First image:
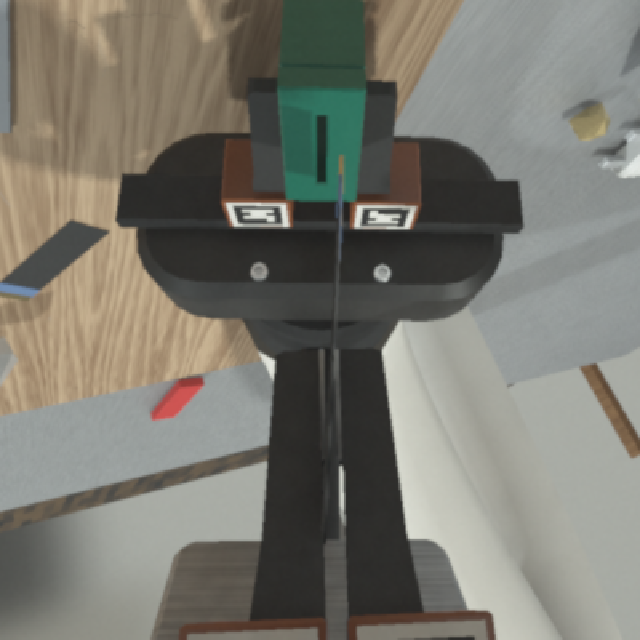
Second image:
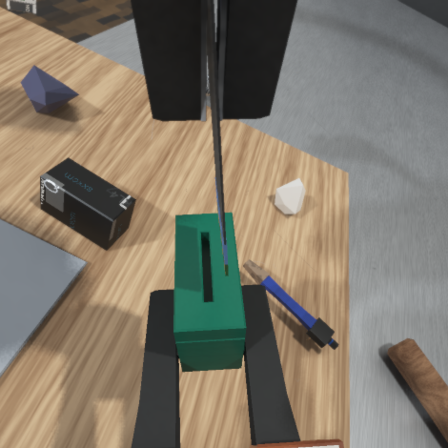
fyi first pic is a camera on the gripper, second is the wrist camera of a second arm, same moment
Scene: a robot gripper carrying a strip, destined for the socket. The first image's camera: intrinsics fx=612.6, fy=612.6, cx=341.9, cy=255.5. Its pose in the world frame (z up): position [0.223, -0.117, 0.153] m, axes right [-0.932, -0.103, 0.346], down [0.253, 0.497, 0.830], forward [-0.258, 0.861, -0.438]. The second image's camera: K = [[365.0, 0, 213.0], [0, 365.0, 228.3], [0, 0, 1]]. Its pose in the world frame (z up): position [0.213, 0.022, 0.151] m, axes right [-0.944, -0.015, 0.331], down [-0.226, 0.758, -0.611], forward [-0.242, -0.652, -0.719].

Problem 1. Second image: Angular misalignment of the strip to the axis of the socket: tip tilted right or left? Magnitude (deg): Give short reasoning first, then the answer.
Tip at (222, 240)
30 mm back along its center line: (214, 116)
If it were straight, that would be at (223, 116)
The difference has a component of 8.4 px left
At about 6.59 px/mm, that's 8.4 / 6.59 = 1.3 mm
Its back end leans asin(1.3 / 30) = 2° that way, so its tip points right
Answer: Right, 2°

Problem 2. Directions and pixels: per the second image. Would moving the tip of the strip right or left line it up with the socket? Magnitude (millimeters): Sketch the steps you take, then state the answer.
Tip at (222, 240), socket at (206, 263)
Gap along the axis ≈ 8.1 mm
Pushed straight in, it lands at (222, 262)
Its miss has a component of 16.0 px right
Scale that way ≈ 4.33 px/mm
Offset = 16.0 / 4.33 = 3.7 mm
Answer: Left, 3.7 mm

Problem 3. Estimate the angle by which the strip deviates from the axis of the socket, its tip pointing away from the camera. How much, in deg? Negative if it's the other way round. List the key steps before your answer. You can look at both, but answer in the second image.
If it were straight, the strip would be seen about 39° from end-on
It's seen about 39° from end-on
Its back end leans 39 - 39 = 0°
Answer: 0

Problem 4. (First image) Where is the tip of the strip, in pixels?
(341, 187)

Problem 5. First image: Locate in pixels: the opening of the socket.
(321, 152)

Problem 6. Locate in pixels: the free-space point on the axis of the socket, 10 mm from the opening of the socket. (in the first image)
(320, 195)

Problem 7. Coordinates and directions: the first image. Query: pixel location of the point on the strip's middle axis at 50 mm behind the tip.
(327, 473)

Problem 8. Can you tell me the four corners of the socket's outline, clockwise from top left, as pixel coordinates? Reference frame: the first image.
(316, 116), (327, 116), (326, 183), (316, 183)

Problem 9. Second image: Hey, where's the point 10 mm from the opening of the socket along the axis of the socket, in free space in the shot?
(205, 235)

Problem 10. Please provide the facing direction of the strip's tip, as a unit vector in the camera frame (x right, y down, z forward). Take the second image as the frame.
[0.06, 0.65, 0.76]

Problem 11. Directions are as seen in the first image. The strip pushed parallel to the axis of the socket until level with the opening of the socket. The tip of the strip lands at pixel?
(341, 152)

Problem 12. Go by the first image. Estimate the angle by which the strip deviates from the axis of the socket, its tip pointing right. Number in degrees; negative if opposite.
2
